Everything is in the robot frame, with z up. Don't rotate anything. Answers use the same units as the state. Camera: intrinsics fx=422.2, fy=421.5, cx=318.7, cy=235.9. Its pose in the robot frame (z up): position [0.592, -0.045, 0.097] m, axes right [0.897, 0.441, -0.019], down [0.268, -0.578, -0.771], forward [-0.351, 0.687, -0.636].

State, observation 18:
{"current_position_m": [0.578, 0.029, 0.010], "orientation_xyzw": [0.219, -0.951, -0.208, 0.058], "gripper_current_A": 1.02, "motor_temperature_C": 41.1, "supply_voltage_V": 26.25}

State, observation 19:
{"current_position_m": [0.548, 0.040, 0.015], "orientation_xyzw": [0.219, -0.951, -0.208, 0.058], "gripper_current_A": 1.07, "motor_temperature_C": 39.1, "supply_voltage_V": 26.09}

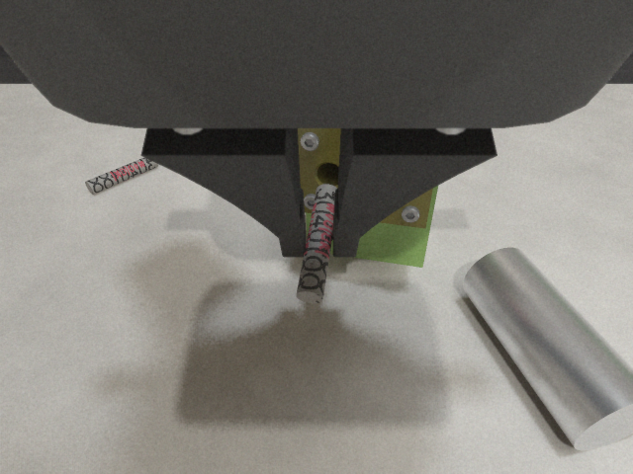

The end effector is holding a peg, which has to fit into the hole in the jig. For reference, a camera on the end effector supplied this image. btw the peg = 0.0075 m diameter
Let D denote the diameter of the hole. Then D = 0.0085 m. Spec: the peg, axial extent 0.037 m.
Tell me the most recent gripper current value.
1.07 A
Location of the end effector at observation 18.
[0.578, 0.029, 0.010]
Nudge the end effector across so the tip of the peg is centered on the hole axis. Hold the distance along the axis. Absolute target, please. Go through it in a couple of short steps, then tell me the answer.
Now at [0.548, 0.040, 0.015]
Move by [0.000, 0.000, 0.004]
x: 0.548 + 0.000 = 0.548
y: 0.040 + 0.000 = 0.040
z: 0.015 + 0.004 = 0.019
So: [0.548, 0.040, 0.019]
